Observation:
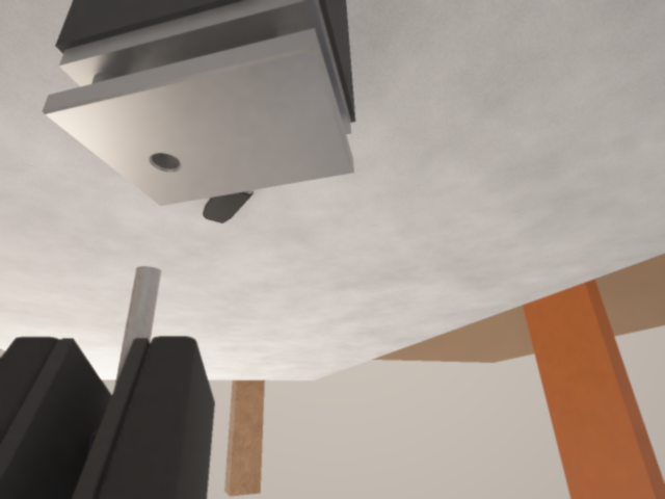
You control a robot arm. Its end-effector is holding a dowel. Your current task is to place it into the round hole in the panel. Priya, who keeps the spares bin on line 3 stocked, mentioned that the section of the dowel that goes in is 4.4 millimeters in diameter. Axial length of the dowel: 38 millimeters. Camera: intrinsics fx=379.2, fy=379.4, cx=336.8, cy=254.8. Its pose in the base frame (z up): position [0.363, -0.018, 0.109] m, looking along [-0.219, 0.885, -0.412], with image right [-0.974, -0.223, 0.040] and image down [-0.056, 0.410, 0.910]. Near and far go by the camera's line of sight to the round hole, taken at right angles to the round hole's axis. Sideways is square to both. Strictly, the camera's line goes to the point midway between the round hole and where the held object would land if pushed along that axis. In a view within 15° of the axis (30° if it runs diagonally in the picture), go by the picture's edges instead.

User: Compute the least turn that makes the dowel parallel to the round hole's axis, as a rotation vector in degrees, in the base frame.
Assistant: [6, -1, 0]
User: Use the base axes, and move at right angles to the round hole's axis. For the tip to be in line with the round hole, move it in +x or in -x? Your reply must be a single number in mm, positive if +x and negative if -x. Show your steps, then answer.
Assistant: Move right ≈ -0.4 mm, along [-0.97, 0.25, 0.00]
Move away from the camera ≈ -5.2 mm, along [0.25, 0.97, 0.00]
x: -0.4 × -0.97 + -5.2 × 0.25 = -0.9 mm
Answer: -0.9
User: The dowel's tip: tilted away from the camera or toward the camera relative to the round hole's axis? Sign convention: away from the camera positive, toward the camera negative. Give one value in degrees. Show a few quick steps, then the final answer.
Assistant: If it were straight, the dowel would be seen about 69° from end-on
It's seen about 75° from end-on
Its back end leans 75 - 69 = 6° away from the camera, so its tip points toward the camera
Answer: -6
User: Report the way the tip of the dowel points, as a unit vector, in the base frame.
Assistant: [-0.02, -0.10, -1.00]
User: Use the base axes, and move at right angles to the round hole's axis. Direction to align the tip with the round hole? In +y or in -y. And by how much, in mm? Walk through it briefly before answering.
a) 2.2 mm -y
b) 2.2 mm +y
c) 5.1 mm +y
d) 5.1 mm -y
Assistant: Move right ≈ -0.4 mm, along [-0.97, 0.25, 0.00]
Move away from the camera ≈ -5.2 mm, along [0.25, 0.97, 0.00]
y: -0.4 × 0.25 + -5.2 × 0.97 = -5.1 mm
Answer: d
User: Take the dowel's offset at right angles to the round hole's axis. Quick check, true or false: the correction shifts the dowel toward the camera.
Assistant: True
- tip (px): (149, 269)
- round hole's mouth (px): (165, 162)
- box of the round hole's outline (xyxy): [151, 154, 179, 170]
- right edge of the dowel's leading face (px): (161, 271)
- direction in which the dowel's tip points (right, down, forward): [0.00, -0.94, 0.33]
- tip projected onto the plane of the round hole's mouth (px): (165, 177)
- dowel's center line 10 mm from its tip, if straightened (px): (139, 321)
